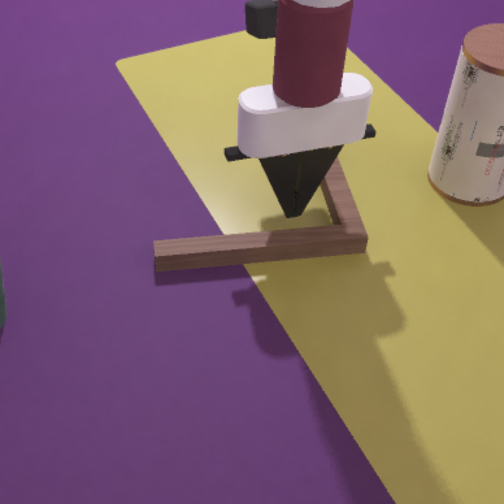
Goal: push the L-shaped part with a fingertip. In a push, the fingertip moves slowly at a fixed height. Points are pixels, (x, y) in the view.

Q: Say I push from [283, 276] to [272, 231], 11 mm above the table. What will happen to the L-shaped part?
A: It slides, and turns clockwise by about 5° (seen from above).

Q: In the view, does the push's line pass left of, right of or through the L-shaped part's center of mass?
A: Left of it

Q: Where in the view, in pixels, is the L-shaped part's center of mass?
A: [291, 219]
